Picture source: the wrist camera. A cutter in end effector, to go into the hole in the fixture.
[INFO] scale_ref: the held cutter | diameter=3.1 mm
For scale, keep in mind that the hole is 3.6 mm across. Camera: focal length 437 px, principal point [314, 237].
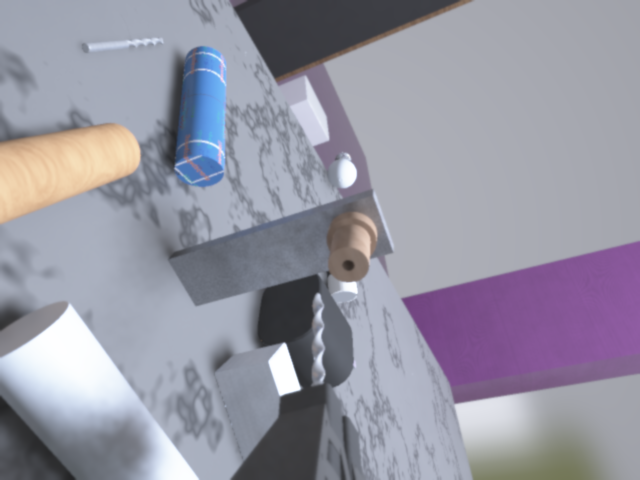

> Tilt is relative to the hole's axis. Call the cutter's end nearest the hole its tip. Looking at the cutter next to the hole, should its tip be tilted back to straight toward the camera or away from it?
Its tip should be tilted back away from the camera.

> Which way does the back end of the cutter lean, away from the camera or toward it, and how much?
Away from the camera, 4 degrees.

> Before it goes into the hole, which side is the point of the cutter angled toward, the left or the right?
It's angled toward the left.

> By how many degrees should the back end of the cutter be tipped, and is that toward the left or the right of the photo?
8°, toward the left.

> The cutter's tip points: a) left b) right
a

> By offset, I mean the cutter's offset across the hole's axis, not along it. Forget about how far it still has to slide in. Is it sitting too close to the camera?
No

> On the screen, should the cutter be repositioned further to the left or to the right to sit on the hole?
It should be repositioned further to the right.

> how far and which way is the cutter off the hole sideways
6.9 mm left

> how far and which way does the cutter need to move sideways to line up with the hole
6.9 mm right
